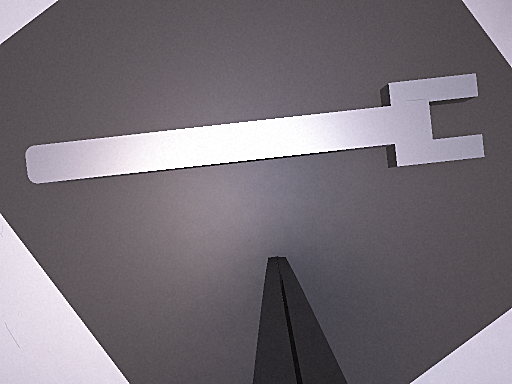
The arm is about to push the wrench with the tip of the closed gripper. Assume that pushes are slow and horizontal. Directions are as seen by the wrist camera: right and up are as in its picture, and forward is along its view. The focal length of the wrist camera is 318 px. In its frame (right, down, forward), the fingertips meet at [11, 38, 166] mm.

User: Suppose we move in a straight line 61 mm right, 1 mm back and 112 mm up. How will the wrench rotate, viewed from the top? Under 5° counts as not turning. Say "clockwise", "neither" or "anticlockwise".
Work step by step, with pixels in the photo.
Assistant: The push goes from [276, 263] to [394, 47].
In the photo, it goes mostly up.
The center of mass is at [273, 139].
The push's line passes right of the center of mass.
Pushing up, right of the center of mass, turns it counterclockwise.
Answer: anticlockwise
